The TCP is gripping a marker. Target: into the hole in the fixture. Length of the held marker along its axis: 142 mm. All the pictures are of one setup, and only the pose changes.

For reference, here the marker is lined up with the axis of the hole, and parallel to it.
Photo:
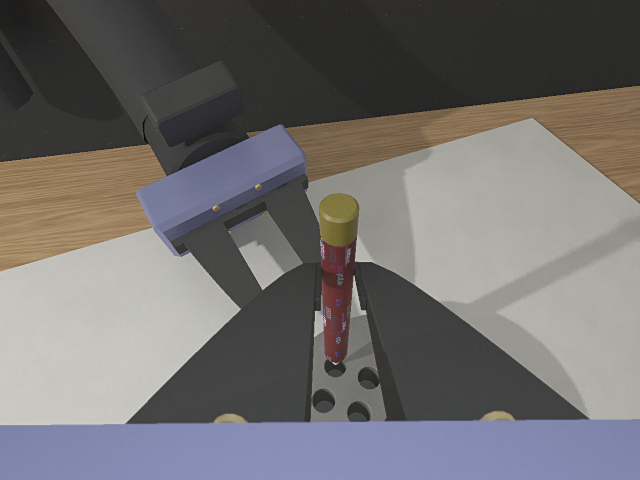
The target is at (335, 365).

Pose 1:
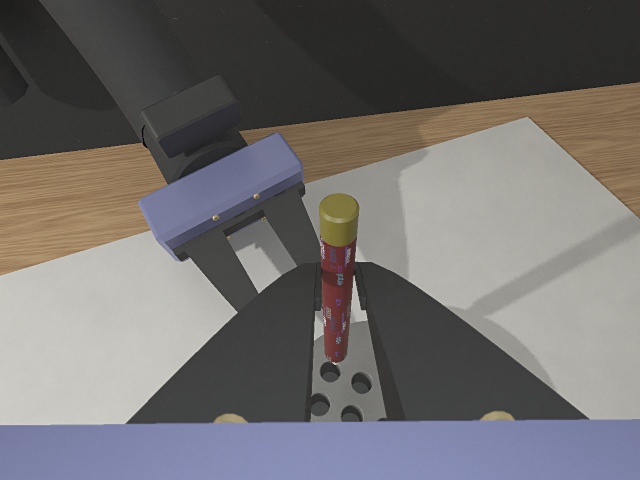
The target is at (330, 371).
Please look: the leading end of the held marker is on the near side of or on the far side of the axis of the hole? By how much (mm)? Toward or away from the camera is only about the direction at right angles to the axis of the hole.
1.4 mm to the near side
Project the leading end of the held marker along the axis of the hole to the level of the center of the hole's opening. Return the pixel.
(335, 373)
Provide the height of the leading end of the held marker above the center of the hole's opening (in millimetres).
19.3

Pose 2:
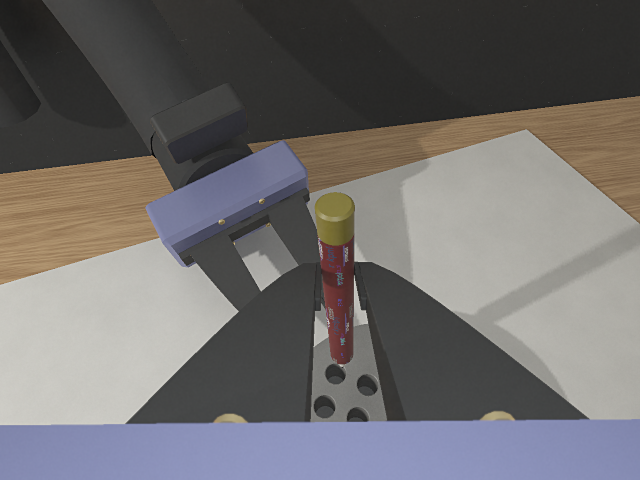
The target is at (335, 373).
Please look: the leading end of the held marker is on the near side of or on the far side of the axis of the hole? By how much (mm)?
2.0 mm to the near side
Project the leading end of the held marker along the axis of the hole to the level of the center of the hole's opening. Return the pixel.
(341, 376)
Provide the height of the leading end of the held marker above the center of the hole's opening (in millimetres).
18.0

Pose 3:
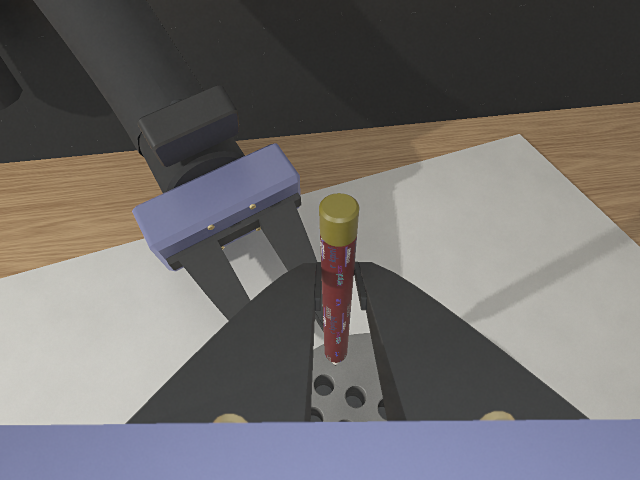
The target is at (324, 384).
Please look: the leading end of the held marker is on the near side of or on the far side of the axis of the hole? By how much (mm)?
6.5 mm to the far side
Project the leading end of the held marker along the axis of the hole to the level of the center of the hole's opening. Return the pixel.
(334, 375)
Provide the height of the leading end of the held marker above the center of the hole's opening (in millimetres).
21.9

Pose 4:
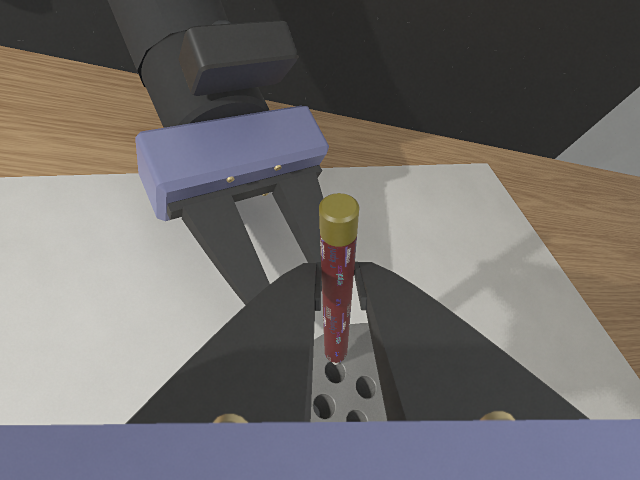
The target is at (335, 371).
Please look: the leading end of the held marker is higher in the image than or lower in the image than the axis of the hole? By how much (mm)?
3.8 mm higher
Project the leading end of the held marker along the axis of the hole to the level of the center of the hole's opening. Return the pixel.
(334, 365)
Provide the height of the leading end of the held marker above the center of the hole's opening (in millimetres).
1.1

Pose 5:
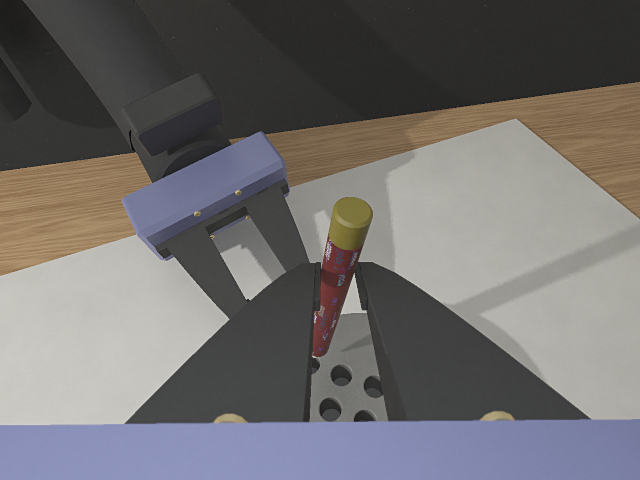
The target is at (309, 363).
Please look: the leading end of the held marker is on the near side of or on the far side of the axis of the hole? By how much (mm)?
1.0 mm to the near side
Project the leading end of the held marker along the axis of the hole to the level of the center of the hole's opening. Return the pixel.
(315, 364)
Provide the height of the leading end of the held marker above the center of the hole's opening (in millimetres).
10.8

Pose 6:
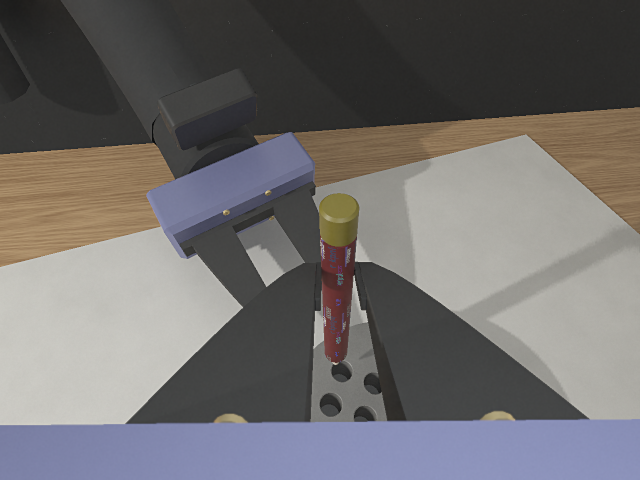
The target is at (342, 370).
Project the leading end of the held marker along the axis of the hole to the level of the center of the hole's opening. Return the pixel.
(334, 370)
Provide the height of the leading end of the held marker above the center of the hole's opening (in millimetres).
10.6

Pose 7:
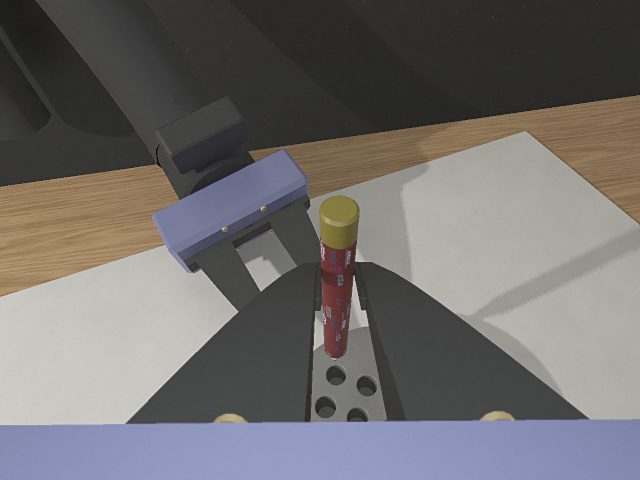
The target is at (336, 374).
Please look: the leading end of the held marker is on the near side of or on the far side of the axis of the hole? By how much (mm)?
0.1 mm to the far side
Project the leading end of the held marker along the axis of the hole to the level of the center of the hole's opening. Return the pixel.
(335, 374)
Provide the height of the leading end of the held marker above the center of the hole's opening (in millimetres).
27.0
